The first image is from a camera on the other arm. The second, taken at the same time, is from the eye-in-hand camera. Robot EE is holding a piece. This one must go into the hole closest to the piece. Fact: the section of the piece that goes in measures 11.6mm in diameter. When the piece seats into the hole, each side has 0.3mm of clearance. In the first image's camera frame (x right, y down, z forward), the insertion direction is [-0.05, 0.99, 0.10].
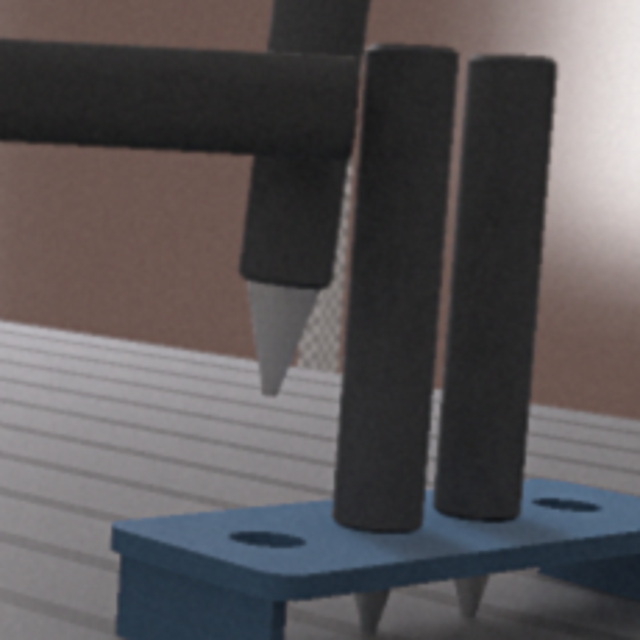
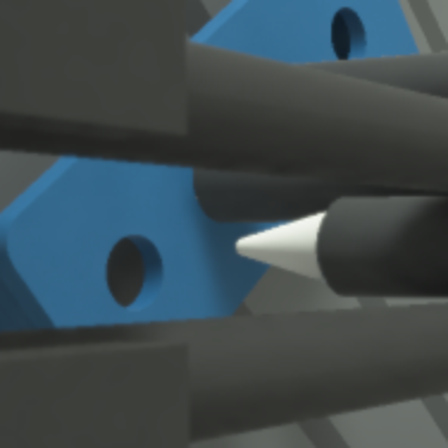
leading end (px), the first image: (269, 395)
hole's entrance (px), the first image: (267, 539)
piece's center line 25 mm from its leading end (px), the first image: (290, 237)
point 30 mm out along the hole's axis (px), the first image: (280, 347)
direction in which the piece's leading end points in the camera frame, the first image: [-0.11, 0.99, 0.12]
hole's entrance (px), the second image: (135, 272)
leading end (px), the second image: (241, 246)
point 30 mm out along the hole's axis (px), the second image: (287, 271)
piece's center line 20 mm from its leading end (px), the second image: (354, 247)
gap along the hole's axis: 22.0 mm
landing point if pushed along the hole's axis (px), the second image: (131, 248)
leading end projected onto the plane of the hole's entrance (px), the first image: (259, 534)

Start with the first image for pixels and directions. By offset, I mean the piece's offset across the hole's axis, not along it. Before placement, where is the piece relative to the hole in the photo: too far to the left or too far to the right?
It's too far to the left.

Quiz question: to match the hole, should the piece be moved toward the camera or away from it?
Toward it

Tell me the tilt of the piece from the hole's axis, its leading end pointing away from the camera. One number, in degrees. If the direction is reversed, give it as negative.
0.3

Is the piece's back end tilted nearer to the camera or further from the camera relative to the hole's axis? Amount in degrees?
0.3° nearer
